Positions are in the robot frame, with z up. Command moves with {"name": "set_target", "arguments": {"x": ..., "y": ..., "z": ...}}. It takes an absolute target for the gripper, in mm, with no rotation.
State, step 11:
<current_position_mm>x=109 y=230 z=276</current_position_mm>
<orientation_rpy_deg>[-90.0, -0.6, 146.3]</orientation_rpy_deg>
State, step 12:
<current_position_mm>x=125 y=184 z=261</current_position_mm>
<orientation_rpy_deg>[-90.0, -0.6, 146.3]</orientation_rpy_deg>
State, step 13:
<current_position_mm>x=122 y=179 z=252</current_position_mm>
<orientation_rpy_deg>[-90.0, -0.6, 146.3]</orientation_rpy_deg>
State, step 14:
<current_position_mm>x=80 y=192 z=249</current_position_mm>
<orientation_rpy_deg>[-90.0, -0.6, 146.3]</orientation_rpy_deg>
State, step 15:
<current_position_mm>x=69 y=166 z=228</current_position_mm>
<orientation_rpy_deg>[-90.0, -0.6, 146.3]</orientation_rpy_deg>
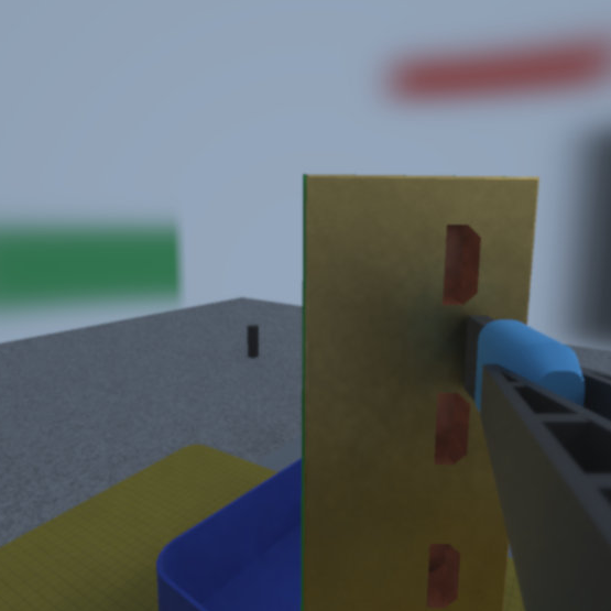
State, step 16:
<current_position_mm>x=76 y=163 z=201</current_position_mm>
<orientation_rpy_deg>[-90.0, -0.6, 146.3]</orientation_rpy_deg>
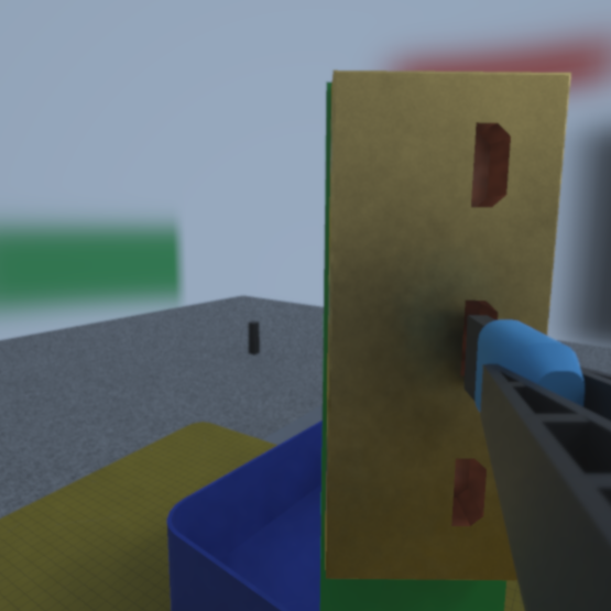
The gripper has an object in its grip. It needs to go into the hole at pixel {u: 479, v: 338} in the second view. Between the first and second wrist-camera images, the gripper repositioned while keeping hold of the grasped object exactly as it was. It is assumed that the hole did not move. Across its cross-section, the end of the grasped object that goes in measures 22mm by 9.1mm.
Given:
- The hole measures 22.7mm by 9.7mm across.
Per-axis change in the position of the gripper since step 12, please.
x=-49 y=-21 z=-60
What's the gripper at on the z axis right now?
201
